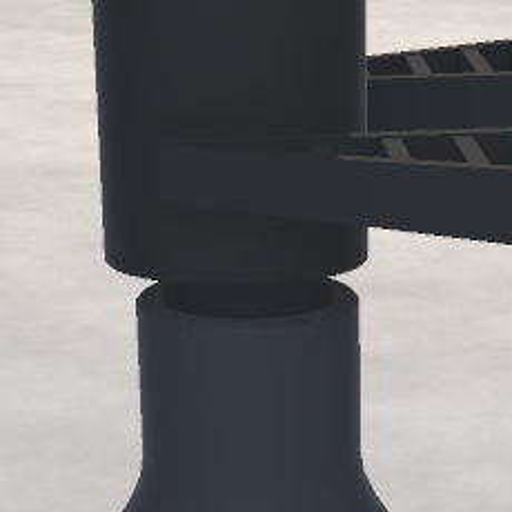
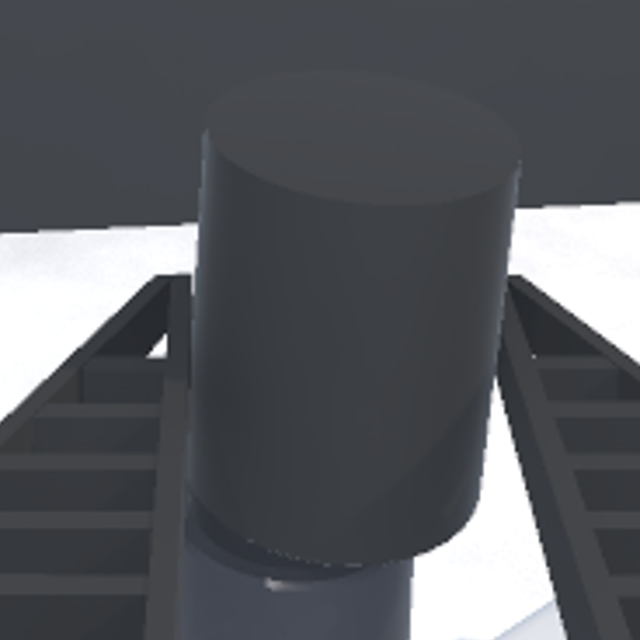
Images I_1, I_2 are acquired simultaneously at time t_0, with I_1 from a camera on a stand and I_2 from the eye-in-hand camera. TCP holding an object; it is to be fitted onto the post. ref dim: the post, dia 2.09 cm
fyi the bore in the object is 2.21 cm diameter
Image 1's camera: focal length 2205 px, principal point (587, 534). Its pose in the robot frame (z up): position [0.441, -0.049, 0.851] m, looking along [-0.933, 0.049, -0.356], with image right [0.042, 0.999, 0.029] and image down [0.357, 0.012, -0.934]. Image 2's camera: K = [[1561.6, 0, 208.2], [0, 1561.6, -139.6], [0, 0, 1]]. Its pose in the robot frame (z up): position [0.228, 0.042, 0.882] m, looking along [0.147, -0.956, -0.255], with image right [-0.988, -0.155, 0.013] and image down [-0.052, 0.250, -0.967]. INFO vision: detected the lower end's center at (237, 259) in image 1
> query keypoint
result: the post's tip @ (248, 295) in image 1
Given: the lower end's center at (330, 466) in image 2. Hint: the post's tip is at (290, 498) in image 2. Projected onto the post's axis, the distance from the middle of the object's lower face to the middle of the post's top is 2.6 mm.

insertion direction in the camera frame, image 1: [-0.03, 0.93, 0.36]
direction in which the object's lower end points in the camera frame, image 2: [-0.06, 0.97, 0.25]
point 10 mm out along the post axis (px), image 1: (245, 190)
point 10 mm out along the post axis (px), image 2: (293, 393)
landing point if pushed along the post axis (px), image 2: (329, 493)

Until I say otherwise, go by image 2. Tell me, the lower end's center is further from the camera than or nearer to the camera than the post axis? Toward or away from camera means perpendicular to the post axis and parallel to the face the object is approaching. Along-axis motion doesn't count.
further
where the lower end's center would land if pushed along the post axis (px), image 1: (238, 286)
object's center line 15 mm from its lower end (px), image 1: (233, 100)

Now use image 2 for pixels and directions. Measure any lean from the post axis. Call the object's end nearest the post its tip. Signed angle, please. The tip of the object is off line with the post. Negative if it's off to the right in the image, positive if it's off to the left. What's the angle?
3°

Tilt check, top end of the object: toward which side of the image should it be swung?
Left
